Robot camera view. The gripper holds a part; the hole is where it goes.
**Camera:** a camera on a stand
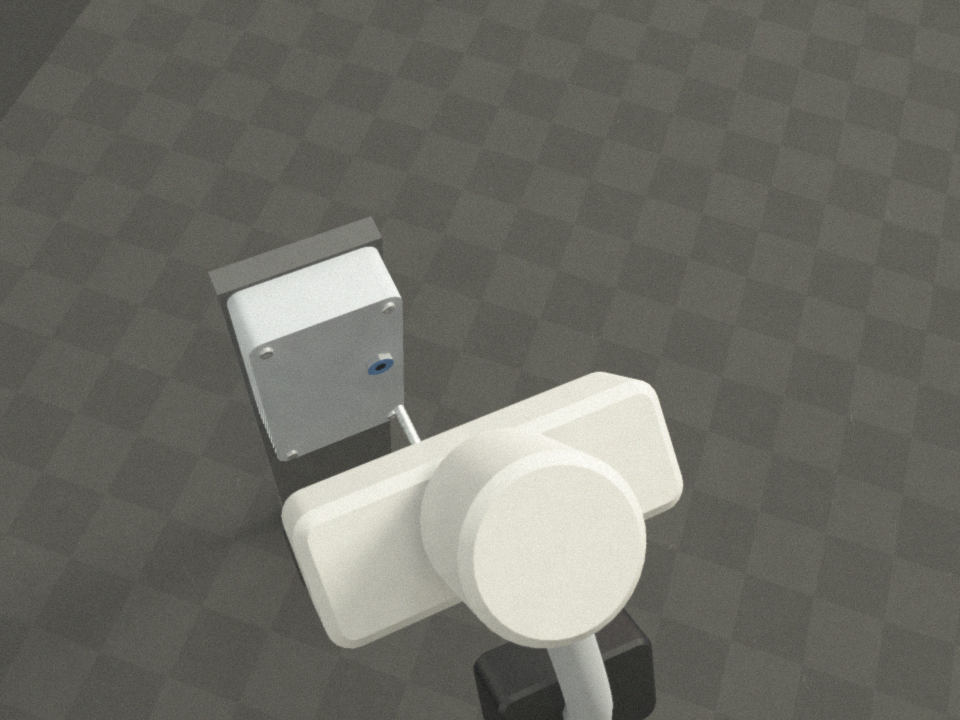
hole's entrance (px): [380, 366]
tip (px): [397, 406]
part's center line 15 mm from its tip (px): [414, 440]
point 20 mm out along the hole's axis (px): [402, 412]
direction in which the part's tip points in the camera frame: [-0.43, -0.80, 0.42]
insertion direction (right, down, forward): [-0.43, -0.81, 0.41]
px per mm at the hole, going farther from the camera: 1.2
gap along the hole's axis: 10 mm
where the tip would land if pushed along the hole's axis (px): [387, 384]

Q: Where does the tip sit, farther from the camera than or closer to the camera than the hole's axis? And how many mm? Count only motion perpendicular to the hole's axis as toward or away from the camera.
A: farther, 16 mm

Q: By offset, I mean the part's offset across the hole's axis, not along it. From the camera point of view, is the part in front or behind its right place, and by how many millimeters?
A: Behind, 16 mm

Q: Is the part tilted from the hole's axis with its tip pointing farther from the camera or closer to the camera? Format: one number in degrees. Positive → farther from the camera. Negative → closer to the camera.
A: 0
